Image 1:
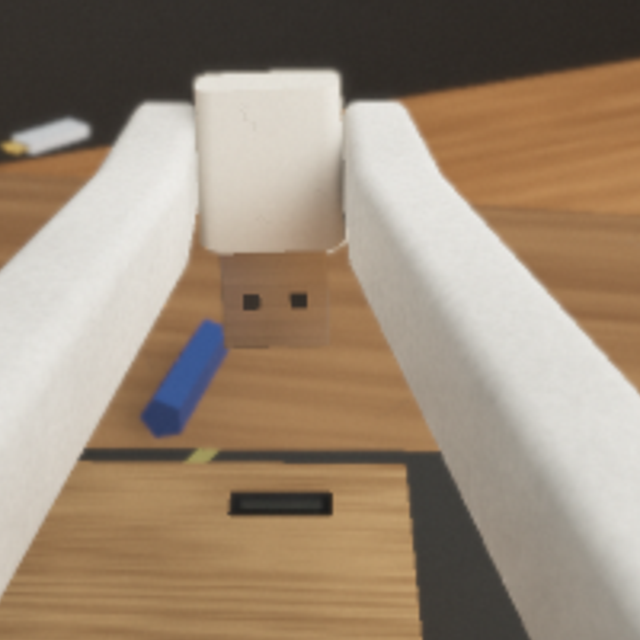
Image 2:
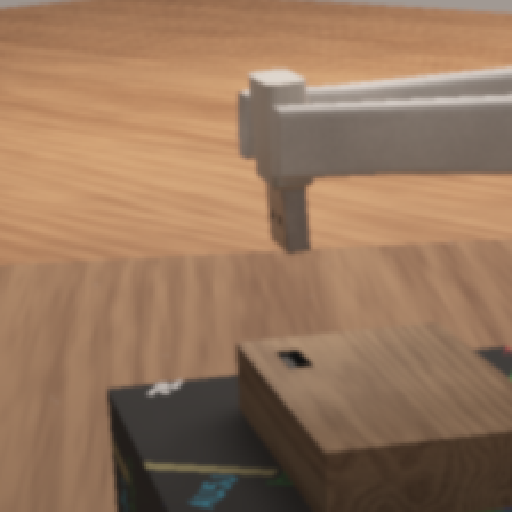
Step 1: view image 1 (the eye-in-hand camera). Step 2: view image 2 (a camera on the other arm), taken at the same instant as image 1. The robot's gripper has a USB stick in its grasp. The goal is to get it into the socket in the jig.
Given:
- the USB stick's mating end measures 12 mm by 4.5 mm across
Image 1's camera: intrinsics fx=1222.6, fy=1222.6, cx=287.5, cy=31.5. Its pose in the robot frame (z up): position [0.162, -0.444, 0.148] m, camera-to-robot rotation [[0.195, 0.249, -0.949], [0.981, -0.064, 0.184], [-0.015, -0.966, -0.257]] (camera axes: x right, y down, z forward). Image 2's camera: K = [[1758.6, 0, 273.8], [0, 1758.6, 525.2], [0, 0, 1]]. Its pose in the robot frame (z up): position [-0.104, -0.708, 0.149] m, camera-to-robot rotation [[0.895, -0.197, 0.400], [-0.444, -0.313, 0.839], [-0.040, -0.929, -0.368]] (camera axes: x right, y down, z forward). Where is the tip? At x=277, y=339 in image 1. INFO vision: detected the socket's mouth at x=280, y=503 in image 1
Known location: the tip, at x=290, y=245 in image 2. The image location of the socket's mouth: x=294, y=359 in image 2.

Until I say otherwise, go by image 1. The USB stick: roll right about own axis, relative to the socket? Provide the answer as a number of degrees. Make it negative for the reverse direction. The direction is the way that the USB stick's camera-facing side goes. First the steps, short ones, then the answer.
Across its tip, its midline runs from x=224, y=341 to x=330, y=338
Matched to the socket, that would run from x=224, y=340 to x=330, y=338
So it's rolled about 2° right
Answer: 2

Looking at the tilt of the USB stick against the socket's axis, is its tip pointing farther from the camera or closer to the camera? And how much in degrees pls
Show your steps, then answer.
Tip at x=277, y=339
30 mm back along its center line: x=267, y=84
If it were straight, that would be at x=272, y=88
The difference has a component of 4.3 px farther from the camera
At about 2.77 px/mm, that's 4.3 / 2.77 = 1.6 mm
Its tail end leans asin(1.6 / 30) = 3° that way, so its tip points closer to the camera
Answer: Closer, 3 degrees

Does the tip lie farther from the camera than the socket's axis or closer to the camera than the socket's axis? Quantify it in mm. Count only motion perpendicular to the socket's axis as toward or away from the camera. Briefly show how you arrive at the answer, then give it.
Image 1: tip at x=277, y=339, socket at x=280, y=503
Image 2: tip at x=290, y=245, socket at x=294, y=359
Let g be the gap along the axis, d the offset away from image 1's camera, and s the offset to the right in image 1
s ≈ 0.0 mm
In image 1 it looks 17.5 mm out along the axis: 0.81 g + 0.59 d = 17.5
In image 2 it looks 0.1 mm across the axis (right is positive): -0.96 d - 0.28 s = 0.1
Solving: g = 21.7 mm, d = -0.1 mm
Answer: Closer, 0.1 mm

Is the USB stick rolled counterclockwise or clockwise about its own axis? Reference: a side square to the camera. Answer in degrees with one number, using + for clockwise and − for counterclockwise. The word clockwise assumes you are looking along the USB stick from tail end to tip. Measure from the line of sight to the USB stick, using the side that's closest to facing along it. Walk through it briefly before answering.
Across its tip, its midline runs from x=224, y=341 to x=330, y=338
Square to the camera, that would run from x=224, y=342 to x=329, y=337
So it's rolled about 2° clockwise
Answer: 2

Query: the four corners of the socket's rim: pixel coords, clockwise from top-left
x=230, y=490, x=332, y=491, x=332, y=517, x=227, y=515

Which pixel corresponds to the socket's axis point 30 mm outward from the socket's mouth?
x=276, y=272

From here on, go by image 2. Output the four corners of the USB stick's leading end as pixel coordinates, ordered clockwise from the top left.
x=270, y=240, x=293, y=236, x=311, y=251, x=287, y=254

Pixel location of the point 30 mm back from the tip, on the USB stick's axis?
x=276, y=79

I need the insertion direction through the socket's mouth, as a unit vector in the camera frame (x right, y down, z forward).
[0.04, 0.93, 0.37]

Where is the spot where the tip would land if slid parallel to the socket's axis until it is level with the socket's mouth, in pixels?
x=294, y=358

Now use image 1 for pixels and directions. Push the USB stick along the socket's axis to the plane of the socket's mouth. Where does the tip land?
x=280, y=504

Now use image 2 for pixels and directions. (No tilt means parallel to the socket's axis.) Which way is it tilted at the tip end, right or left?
right
